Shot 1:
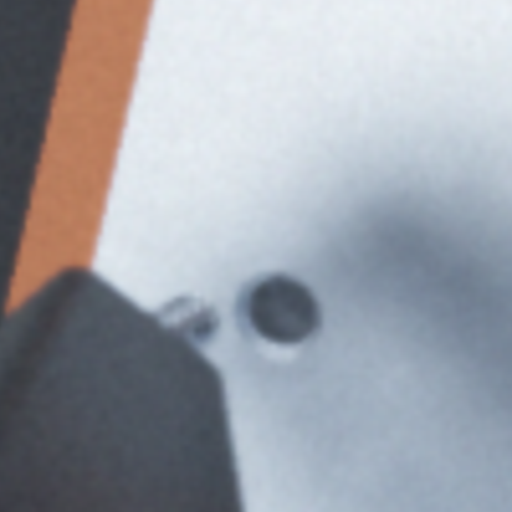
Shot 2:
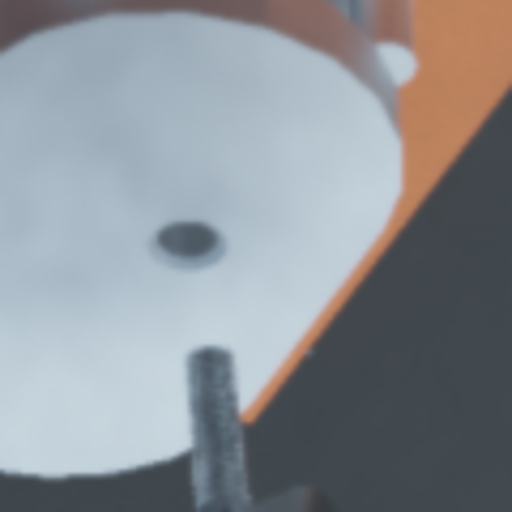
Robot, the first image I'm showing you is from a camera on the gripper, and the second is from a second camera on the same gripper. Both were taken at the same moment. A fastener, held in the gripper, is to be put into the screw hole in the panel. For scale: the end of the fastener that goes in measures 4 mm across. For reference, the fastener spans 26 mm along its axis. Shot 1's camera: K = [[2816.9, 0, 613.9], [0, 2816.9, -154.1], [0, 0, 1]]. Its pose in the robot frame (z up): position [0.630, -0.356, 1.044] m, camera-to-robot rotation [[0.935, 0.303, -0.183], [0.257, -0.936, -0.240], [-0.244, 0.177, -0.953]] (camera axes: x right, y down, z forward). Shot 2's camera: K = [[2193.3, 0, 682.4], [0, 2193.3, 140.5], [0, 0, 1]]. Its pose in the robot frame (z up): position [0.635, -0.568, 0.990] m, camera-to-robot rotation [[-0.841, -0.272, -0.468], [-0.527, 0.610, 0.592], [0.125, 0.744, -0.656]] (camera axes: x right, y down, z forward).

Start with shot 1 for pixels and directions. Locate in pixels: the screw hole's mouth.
(277, 315)
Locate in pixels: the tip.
(194, 321)
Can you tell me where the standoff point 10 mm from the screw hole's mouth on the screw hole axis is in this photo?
(222, 367)
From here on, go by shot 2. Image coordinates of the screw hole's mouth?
(187, 246)
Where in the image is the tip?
(209, 356)
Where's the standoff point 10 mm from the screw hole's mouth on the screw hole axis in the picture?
(184, 345)
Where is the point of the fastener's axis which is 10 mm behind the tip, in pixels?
(219, 467)
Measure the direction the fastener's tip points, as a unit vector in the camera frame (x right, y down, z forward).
[-0.20, -0.79, 0.58]
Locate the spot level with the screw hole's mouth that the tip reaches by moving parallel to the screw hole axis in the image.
(211, 268)
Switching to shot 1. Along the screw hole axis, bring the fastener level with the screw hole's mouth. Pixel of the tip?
(246, 276)
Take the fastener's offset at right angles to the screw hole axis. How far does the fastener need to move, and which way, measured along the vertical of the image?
2.6 mm toward the bottom
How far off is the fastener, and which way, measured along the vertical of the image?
2.6 mm toward the top
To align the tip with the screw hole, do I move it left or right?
Right
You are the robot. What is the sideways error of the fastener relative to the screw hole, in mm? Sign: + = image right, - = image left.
-2.2 mm
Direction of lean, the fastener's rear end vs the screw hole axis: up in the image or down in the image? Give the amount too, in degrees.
Up, 4°
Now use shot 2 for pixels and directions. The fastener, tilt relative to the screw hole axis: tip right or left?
Left
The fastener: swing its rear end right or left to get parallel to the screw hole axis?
Left
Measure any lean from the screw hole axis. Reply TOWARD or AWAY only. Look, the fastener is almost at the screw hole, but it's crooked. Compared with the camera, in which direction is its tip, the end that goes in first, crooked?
TOWARD
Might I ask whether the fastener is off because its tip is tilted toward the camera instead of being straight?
Yes
